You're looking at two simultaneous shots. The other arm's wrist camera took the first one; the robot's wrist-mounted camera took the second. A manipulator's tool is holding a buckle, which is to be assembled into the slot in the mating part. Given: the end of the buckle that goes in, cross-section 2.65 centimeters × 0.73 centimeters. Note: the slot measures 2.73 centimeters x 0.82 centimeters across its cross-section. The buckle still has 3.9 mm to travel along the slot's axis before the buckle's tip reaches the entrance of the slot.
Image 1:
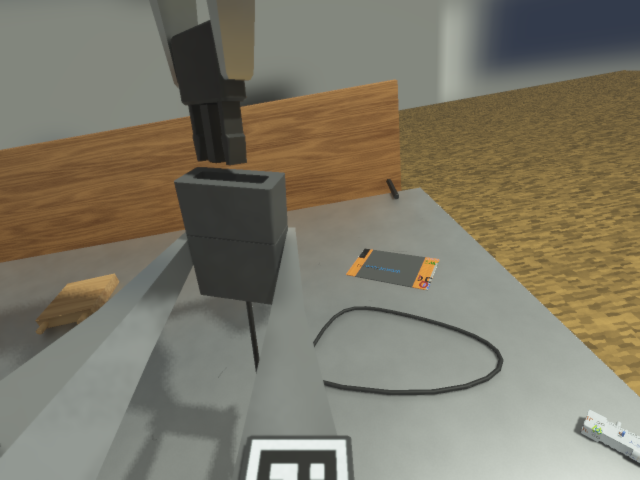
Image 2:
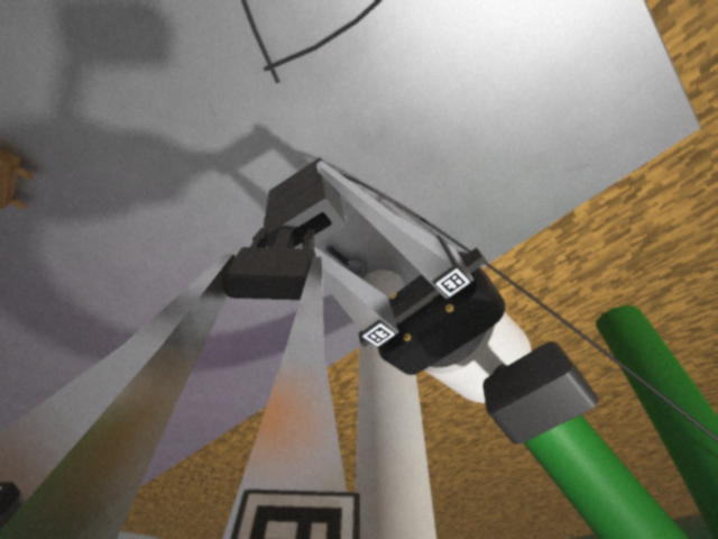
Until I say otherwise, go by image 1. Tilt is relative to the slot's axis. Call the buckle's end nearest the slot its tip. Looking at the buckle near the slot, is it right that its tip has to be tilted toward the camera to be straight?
No
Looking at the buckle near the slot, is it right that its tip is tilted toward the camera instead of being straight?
Yes
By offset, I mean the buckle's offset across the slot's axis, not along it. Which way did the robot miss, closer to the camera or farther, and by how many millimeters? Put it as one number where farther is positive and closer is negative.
+6.7 mm
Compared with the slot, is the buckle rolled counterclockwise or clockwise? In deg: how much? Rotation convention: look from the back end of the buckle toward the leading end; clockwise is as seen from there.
32.6 degrees clockwise
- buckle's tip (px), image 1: (221, 161)
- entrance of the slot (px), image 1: (231, 177)
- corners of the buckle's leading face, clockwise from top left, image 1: (197, 161), (214, 158), (247, 162), (229, 165)
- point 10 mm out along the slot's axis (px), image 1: (227, 149)
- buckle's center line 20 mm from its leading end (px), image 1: (212, 104)
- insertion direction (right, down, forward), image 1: [0.00, 0.86, 0.51]
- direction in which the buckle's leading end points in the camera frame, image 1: [0.04, 0.93, 0.36]
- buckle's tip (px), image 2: (287, 235)
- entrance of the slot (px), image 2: (303, 232)
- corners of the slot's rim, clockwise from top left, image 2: (274, 240), (323, 210), (333, 223), (285, 252)
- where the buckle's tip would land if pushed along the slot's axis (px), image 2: (288, 231)
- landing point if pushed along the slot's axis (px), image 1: (222, 172)
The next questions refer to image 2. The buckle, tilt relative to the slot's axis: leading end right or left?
right
